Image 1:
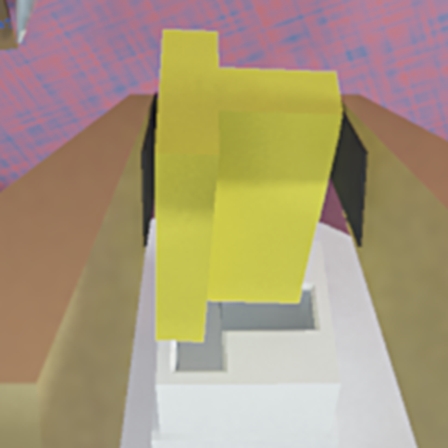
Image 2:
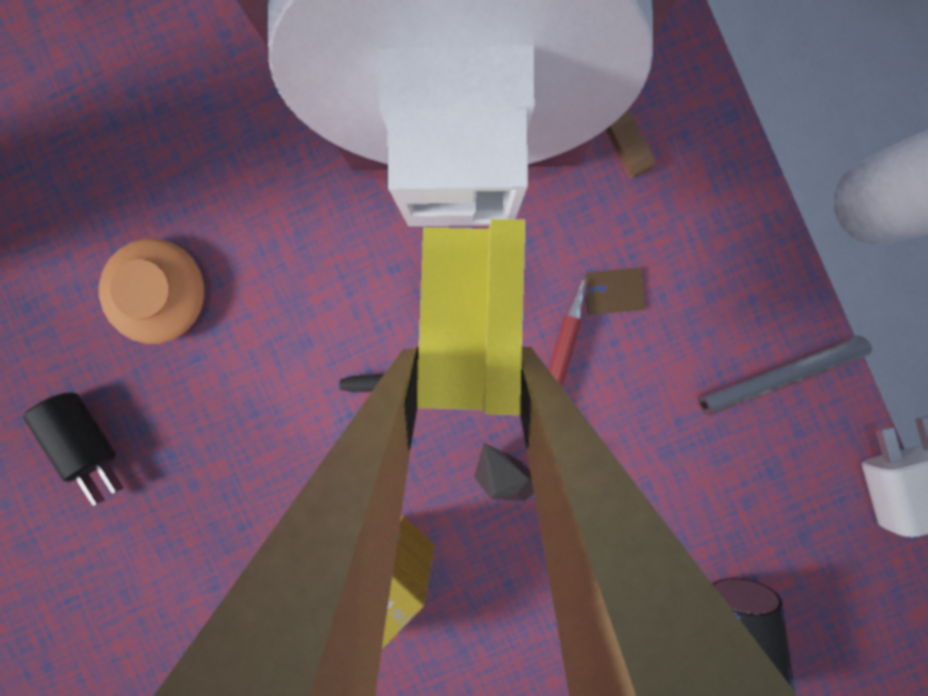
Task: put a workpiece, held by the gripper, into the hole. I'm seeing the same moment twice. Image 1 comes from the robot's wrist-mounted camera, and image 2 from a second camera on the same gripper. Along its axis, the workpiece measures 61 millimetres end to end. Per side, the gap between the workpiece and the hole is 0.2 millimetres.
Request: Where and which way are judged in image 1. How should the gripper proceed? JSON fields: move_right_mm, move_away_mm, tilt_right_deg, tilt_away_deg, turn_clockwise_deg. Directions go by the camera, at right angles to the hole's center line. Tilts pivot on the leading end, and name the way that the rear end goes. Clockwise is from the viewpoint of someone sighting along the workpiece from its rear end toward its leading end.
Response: {"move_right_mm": 4.3, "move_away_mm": -1.7, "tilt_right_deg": -3, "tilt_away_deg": 2, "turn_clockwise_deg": 0}
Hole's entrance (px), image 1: [244, 307]
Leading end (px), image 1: [227, 280]
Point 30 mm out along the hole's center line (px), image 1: [249, 225]
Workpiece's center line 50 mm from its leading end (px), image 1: [244, 132]
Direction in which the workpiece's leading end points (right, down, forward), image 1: [-0.05, 0.69, 0.72]
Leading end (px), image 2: [471, 233]
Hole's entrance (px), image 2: [459, 209]
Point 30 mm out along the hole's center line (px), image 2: [460, 295]
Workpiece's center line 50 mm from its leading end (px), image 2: [467, 376]
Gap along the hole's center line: 8.1 mm
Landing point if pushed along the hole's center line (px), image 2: [471, 210]
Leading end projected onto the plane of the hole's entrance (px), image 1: [227, 300]

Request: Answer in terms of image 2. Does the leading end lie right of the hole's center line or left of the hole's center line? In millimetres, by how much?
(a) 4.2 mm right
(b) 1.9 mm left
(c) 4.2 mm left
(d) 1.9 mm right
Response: a

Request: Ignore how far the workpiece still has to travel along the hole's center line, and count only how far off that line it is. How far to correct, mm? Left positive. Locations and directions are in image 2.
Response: 4.2 mm
